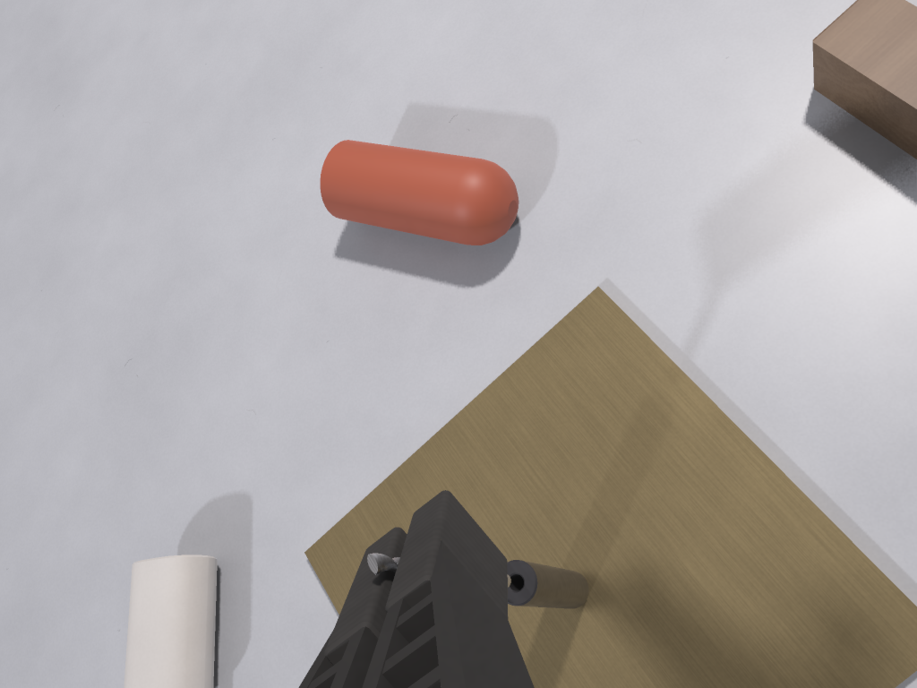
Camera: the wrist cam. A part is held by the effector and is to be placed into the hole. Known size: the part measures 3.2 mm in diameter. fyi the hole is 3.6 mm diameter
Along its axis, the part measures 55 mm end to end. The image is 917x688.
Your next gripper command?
It's lined up and straight, so push it straight in.
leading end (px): (504, 581)
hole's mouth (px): (515, 582)
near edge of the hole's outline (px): (523, 583)
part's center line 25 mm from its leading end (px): (455, 574)
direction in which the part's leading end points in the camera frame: [0.41, 0.30, 0.86]
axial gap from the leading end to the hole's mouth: 0.71 cm
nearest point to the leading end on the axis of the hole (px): (504, 581)
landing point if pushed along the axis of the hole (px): (516, 582)
